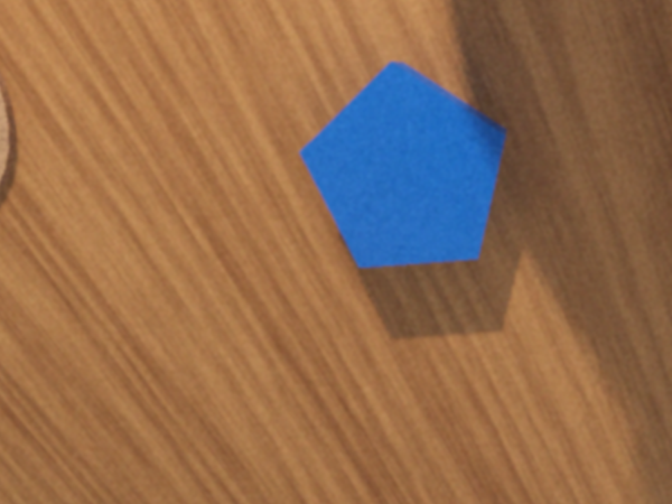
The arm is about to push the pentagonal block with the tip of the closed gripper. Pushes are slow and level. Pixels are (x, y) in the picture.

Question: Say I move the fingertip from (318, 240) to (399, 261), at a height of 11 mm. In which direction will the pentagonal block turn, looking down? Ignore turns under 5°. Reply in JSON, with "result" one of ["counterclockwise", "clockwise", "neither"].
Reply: {"result": "counterclockwise"}
